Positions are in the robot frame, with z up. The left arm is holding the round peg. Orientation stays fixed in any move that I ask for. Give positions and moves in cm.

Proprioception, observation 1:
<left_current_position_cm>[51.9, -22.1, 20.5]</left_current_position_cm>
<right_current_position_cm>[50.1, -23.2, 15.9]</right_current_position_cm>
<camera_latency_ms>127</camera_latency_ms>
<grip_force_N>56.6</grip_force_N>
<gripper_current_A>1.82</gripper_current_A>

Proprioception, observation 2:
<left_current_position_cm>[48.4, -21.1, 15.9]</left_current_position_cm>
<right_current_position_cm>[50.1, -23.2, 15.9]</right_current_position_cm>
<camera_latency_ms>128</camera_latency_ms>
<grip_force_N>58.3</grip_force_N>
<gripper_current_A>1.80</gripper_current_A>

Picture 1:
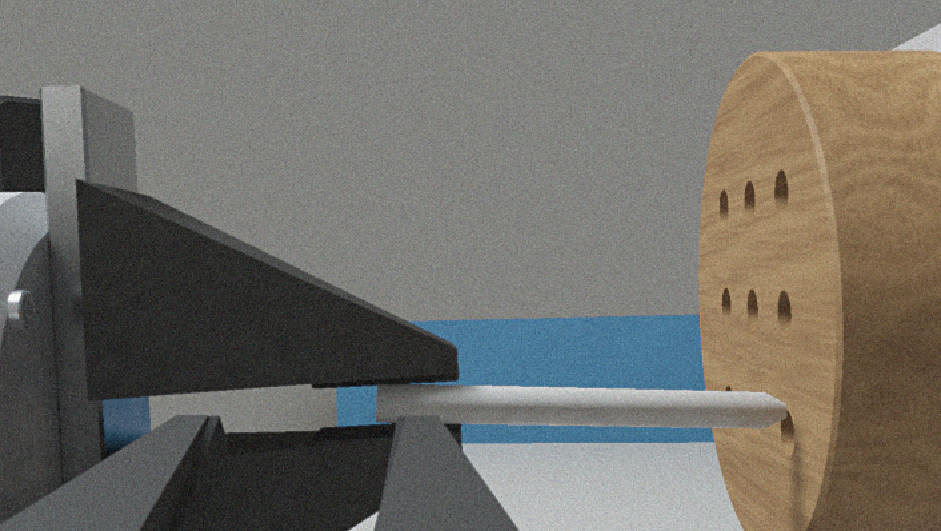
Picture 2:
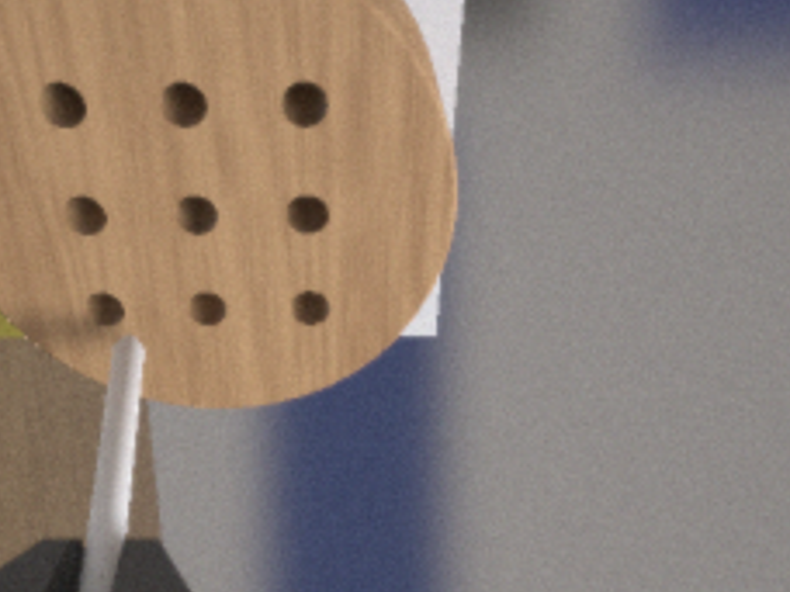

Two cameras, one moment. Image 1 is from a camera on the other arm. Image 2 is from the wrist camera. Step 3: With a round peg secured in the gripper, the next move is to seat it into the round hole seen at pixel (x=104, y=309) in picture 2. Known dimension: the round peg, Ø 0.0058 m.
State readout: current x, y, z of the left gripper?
[48.4, -21.1, 15.9]

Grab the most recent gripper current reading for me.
1.80 A

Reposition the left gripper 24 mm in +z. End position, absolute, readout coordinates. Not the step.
[48.4, -21.1, 18.3]
